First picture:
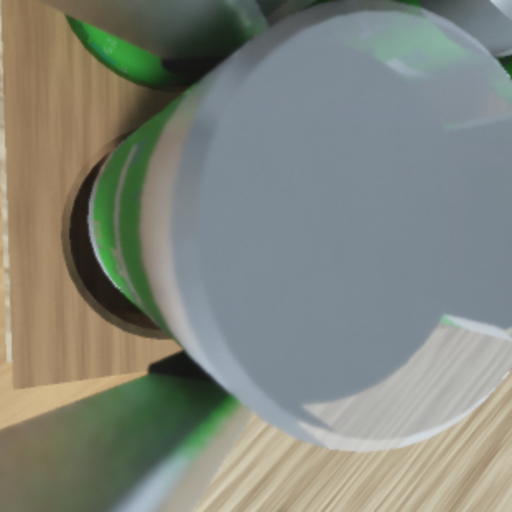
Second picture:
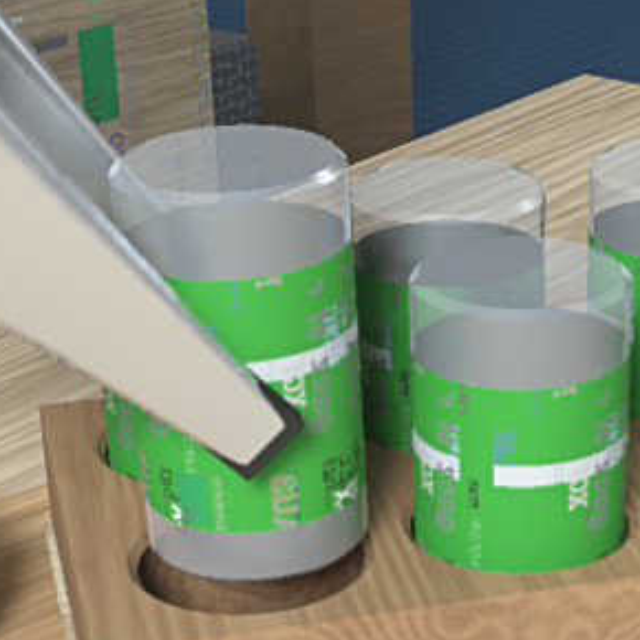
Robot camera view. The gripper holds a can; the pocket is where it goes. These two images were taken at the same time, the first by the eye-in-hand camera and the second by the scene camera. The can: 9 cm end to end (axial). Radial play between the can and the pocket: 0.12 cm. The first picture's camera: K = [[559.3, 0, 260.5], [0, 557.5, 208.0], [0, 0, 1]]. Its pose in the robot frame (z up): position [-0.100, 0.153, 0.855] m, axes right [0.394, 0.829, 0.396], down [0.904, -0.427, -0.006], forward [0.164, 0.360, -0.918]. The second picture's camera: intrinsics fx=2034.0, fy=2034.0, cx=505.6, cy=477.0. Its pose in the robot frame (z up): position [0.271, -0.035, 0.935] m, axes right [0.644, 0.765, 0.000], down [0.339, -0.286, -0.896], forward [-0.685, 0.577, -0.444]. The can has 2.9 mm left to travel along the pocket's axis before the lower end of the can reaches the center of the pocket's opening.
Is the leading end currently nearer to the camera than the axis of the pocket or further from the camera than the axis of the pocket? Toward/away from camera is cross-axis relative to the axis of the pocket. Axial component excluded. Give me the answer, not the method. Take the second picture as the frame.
further
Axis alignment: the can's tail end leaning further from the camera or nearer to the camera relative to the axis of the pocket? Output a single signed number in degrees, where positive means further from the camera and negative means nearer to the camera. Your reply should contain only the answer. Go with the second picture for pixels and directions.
0
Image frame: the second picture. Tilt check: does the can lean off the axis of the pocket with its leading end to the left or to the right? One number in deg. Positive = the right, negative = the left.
1
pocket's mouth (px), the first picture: (175, 231)
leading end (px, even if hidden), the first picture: (188, 216)
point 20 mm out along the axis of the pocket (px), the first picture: (198, 234)
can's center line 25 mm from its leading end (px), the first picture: (218, 217)
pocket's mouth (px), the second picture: (251, 553)
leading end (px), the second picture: (259, 533)
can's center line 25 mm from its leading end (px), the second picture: (251, 435)
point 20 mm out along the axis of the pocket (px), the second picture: (246, 475)
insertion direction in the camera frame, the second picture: [0.00, 0.90, 0.44]
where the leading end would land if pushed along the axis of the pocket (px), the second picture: (260, 544)
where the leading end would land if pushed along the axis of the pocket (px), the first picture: (185, 216)
